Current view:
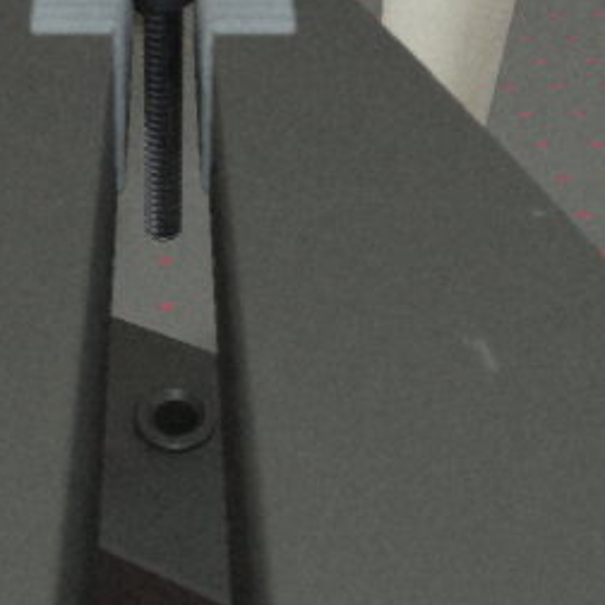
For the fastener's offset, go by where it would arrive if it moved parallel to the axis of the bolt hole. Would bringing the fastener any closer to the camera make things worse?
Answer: No

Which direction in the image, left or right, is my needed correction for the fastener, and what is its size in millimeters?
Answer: Right, 2 mm

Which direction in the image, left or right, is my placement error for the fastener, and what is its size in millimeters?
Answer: Left, 2 mm

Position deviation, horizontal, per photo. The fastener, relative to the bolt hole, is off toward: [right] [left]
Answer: Left
